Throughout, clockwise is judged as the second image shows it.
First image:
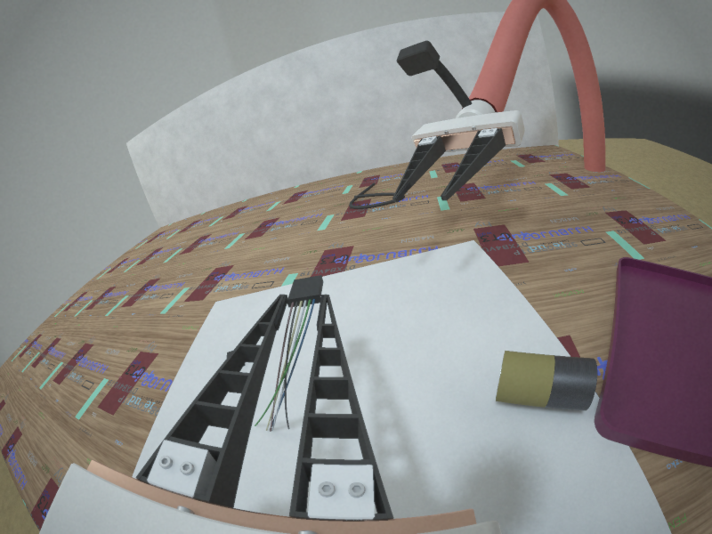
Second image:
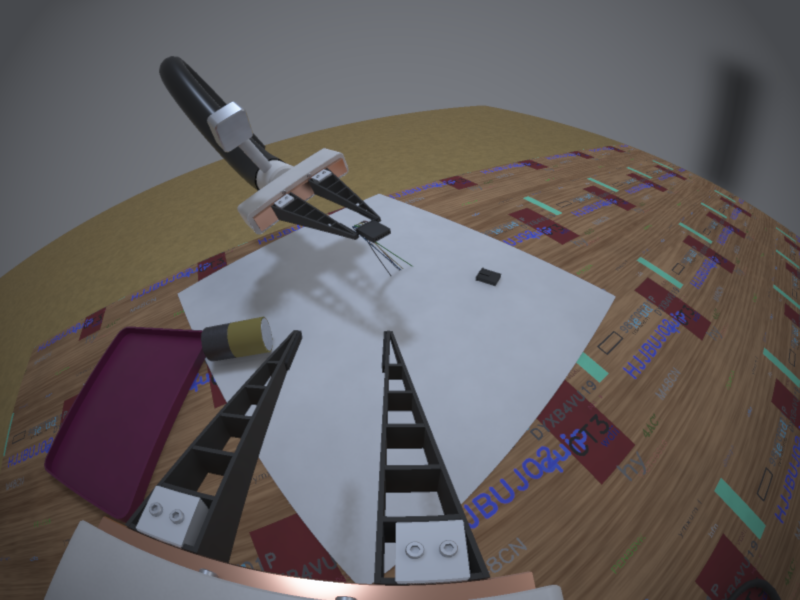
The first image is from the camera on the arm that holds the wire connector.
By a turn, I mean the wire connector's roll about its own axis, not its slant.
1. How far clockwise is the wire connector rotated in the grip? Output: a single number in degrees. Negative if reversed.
11

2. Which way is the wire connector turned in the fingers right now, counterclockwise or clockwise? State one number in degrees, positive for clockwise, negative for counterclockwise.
11

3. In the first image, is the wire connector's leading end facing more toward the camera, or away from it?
Away
